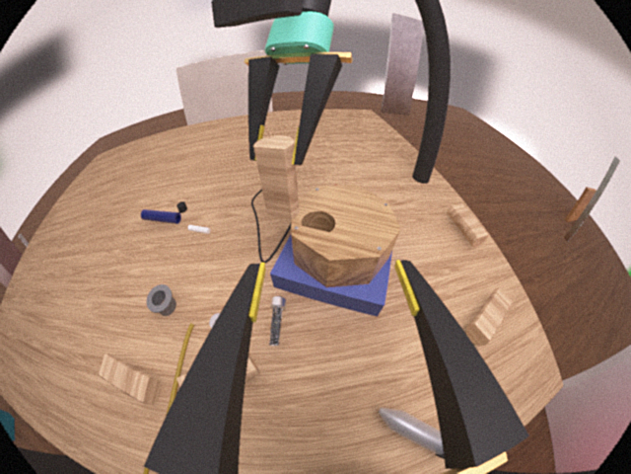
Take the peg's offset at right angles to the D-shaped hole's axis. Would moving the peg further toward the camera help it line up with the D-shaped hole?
Yes
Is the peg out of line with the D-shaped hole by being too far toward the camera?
No
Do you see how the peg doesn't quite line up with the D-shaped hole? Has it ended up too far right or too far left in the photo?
It's ended up too far left.
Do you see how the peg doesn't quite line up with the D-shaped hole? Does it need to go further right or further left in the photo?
It needs to go further right.
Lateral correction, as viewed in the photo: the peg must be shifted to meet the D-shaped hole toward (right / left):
Right
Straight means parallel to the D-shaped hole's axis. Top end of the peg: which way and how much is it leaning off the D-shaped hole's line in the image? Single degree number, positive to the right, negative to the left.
-2°
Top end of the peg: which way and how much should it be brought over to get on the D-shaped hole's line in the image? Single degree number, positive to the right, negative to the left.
2°
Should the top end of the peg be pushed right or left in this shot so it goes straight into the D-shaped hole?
Right.
